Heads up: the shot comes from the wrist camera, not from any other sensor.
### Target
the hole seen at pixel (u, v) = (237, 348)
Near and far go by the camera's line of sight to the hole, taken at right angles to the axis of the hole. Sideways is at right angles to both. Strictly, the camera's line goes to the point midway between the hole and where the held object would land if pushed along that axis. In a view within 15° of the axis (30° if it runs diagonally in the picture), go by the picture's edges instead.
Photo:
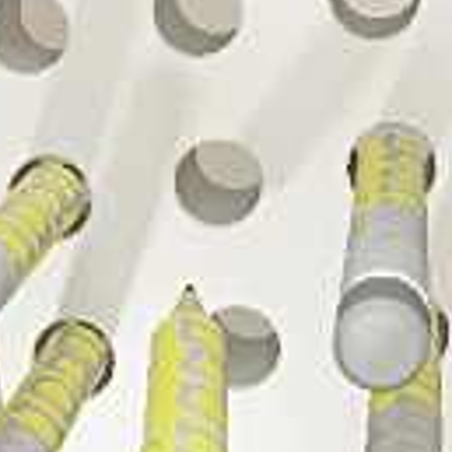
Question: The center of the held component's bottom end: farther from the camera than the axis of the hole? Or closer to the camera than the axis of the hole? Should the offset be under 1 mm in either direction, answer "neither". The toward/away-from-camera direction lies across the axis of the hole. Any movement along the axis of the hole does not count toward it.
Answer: closer
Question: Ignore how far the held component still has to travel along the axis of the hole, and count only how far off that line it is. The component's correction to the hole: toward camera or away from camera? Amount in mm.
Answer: Away from camera, 10.6 mm.
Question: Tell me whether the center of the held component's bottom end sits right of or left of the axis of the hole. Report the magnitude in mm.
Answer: 9.6 mm left
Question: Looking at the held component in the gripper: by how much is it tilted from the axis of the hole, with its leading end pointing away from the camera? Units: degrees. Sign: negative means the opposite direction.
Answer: -1.1
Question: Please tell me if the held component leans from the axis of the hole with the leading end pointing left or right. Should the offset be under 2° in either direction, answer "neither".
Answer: left
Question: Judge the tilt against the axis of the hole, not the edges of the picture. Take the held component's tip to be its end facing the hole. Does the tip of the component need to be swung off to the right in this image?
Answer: Yes.
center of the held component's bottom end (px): (189, 286)
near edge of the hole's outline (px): (252, 311)
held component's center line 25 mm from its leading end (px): (187, 358)
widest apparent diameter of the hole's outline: 85 px
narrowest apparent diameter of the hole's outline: 79 px
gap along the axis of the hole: 12.5 mm
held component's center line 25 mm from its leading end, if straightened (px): (162, 345)
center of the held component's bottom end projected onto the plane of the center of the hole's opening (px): (201, 261)
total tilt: 7.9°
